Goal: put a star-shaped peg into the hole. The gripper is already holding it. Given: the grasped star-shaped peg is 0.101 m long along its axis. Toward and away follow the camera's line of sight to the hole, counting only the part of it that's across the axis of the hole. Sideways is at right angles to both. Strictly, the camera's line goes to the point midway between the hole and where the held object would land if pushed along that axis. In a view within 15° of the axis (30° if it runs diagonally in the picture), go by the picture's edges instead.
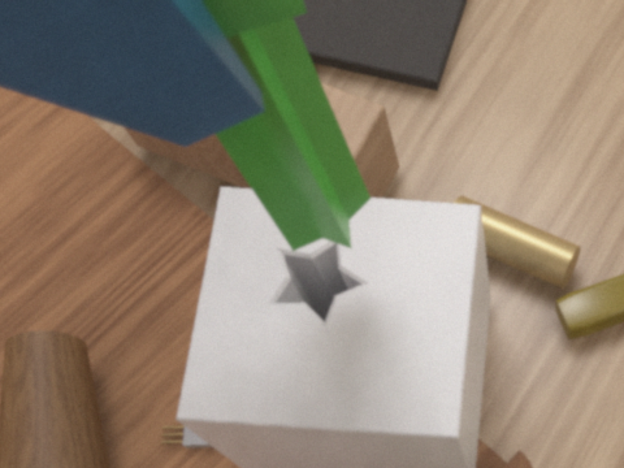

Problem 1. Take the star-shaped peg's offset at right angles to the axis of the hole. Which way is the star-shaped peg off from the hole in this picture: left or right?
right
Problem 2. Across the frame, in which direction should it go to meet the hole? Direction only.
left
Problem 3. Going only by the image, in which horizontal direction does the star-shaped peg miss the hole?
Rightward
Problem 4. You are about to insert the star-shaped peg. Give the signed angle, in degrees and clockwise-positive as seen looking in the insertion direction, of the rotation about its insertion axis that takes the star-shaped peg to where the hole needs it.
+23.6°
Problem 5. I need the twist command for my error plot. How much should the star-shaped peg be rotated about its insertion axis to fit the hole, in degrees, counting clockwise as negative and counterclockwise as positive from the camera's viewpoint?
-23.6°
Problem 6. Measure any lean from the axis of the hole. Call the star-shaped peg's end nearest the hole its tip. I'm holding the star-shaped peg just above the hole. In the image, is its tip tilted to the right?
Yes
